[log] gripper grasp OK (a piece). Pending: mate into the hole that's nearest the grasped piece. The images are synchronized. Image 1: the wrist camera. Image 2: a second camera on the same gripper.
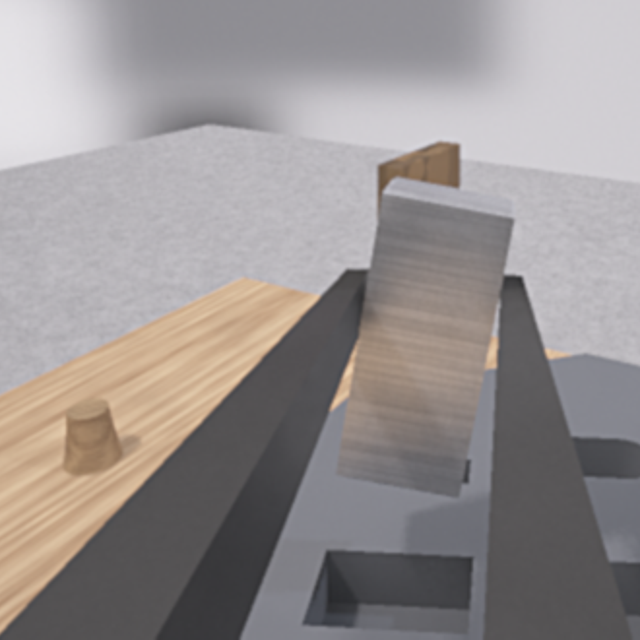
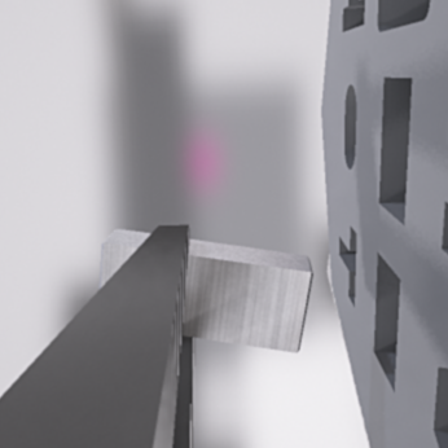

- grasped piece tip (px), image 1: (401, 470)
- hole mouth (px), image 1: (392, 589)
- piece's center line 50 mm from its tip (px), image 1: (443, 242)
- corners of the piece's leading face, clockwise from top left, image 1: (351, 445), (458, 465), (454, 497), (339, 476)
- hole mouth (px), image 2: (385, 319)
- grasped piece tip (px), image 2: (305, 303)
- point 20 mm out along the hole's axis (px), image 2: (311, 320)
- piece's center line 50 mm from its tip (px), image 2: (137, 279)
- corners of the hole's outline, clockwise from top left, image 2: (377, 251), (400, 279), (394, 393), (373, 352)
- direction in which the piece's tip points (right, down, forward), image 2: [0.99, 0.13, -0.07]
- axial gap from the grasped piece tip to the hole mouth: 20.3 mm
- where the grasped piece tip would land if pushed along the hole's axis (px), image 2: (375, 302)
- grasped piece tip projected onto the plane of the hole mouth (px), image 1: (401, 553)

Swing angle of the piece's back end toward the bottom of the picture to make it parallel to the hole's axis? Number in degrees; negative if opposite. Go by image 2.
10

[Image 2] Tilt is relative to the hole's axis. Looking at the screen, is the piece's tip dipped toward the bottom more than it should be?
Yes

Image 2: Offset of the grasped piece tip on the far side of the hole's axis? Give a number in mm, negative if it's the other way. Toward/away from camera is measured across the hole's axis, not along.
8.6
